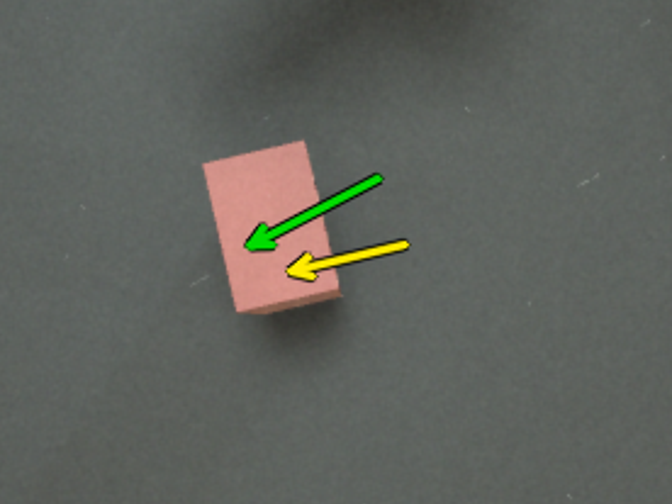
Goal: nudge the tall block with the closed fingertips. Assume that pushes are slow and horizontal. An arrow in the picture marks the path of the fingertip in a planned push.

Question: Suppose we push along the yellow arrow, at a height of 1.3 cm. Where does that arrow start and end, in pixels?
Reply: From [405, 244] to [291, 271]

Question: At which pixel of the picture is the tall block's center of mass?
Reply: [281, 238]

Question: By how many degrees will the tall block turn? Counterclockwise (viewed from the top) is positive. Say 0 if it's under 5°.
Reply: -31
